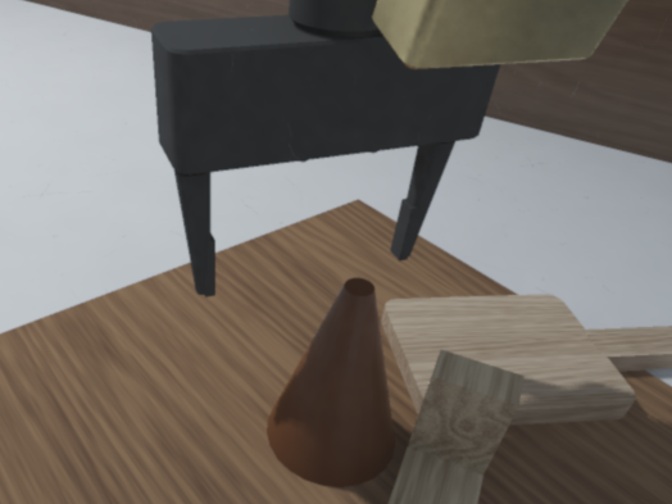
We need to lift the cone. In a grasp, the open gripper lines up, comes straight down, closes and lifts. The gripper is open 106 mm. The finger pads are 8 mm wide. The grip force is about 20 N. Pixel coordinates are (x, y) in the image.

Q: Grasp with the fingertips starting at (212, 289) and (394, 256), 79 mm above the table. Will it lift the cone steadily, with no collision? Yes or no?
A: No
